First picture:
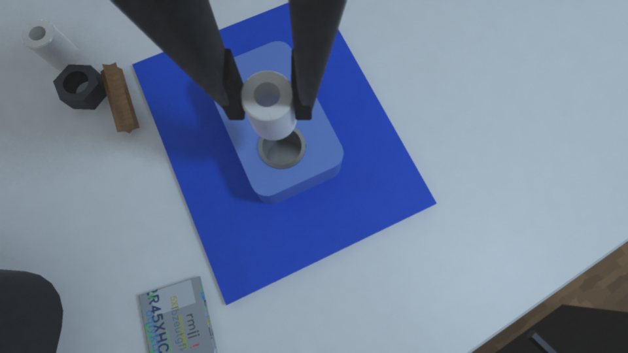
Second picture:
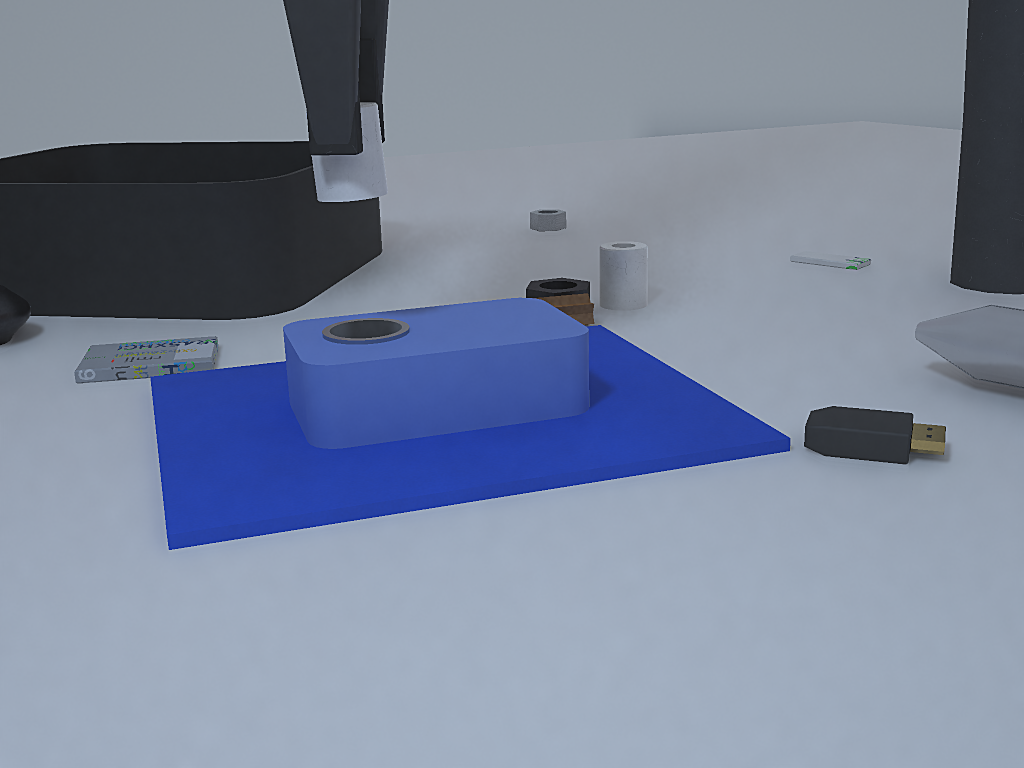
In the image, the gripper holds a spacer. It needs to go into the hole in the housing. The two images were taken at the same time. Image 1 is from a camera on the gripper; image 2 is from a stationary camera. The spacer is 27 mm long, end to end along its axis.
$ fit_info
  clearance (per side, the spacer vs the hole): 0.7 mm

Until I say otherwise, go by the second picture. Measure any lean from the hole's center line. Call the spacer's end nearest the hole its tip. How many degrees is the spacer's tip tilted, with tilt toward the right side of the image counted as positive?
3°
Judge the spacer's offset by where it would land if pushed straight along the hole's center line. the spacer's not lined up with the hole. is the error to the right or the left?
to the left
